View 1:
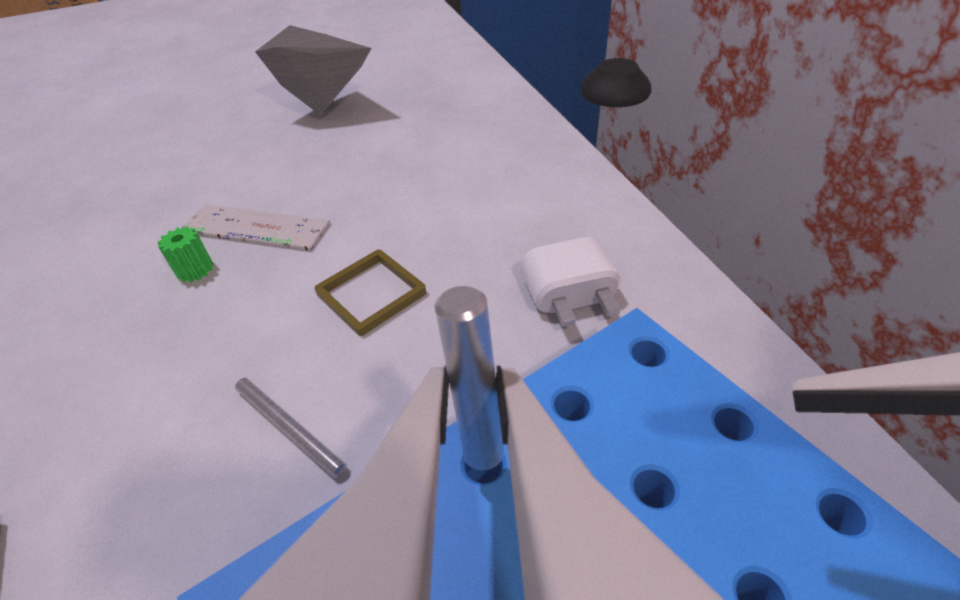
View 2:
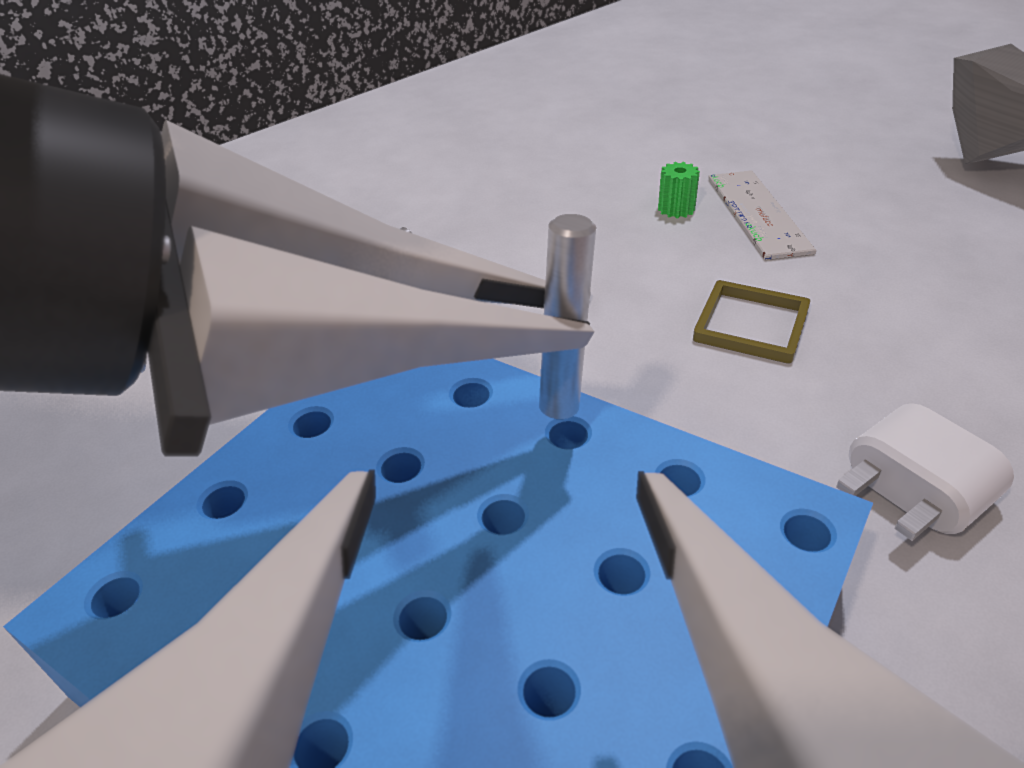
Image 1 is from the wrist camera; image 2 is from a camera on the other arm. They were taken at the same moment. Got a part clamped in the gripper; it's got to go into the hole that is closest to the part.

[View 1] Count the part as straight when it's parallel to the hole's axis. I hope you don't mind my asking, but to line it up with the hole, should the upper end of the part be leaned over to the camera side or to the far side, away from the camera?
Camera side

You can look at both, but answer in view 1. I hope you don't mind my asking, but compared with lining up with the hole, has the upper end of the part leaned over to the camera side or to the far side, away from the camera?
Far side

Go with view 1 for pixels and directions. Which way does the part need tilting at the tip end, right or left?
Left

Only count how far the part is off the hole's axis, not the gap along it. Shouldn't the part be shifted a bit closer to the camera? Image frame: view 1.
No

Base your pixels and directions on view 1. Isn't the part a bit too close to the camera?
Yes
